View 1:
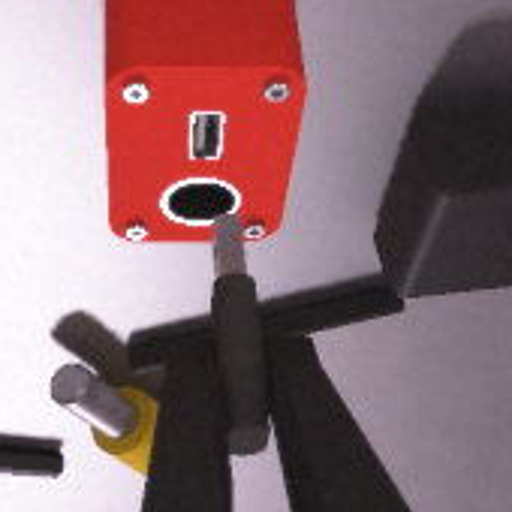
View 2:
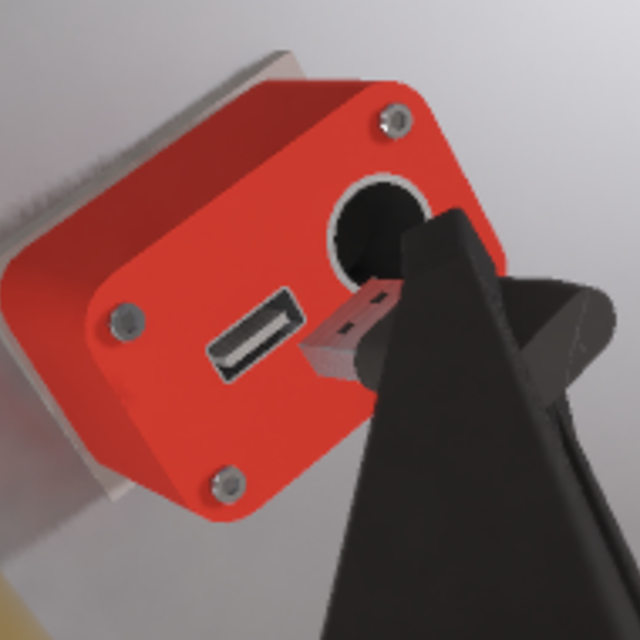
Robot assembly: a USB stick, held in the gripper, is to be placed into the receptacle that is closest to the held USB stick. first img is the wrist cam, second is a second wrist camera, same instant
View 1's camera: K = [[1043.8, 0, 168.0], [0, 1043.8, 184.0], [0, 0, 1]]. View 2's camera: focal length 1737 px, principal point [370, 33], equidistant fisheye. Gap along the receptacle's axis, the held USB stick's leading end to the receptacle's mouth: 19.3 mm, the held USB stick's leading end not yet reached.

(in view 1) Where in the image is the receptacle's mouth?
[206, 136]
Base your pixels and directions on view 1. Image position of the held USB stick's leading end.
[225, 231]
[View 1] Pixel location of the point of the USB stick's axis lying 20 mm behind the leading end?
[237, 337]
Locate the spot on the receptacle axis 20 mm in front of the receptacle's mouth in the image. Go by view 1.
[211, 226]
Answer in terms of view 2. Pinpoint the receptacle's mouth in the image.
[256, 334]
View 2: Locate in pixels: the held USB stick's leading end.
[344, 326]
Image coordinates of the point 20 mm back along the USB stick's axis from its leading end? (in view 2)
[453, 337]
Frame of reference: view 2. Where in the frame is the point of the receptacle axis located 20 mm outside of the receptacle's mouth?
[342, 359]
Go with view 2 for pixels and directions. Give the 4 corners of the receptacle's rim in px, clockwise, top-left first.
[206, 348], [285, 287], [304, 321], [226, 382]
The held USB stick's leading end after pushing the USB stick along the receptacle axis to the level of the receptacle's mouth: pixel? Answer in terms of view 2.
[261, 305]
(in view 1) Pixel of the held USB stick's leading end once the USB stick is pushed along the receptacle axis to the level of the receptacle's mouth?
[219, 144]
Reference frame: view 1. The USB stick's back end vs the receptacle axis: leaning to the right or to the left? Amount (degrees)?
1.7° right
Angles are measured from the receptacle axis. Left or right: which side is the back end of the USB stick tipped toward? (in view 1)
Right
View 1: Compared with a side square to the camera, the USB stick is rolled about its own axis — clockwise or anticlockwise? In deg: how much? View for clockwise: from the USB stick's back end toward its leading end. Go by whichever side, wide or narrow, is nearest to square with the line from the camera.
5.2° clockwise
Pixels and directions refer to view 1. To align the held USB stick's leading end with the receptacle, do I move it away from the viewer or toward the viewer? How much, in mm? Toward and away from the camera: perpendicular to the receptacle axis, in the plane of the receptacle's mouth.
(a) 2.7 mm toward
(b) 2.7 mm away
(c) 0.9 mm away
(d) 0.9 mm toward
a
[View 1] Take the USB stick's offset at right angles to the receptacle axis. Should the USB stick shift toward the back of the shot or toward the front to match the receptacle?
Toward the front
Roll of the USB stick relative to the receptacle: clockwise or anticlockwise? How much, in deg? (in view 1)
2.0° anticlockwise
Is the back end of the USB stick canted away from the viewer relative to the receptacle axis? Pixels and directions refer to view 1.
Yes
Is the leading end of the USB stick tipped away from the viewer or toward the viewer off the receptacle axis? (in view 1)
Toward
